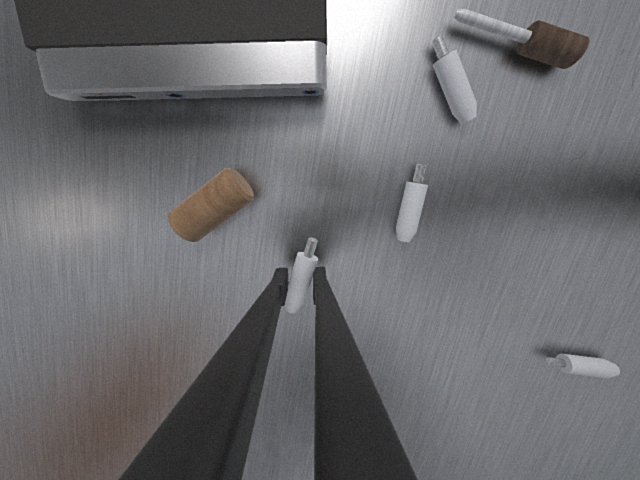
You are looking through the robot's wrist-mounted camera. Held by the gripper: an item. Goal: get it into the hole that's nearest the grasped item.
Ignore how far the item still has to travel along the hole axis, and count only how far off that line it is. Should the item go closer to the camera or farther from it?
Farther
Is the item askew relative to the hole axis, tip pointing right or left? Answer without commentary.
right
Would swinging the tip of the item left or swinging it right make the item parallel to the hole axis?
left
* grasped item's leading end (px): x=313, y=238
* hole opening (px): x=310, y=92
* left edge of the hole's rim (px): x=304, y=92
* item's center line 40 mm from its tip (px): x=294, y=300
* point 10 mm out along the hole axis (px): x=310, y=112
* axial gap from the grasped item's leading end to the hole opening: 78 mm
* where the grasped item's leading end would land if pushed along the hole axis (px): x=309, y=86
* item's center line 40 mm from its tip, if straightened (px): x=315, y=303
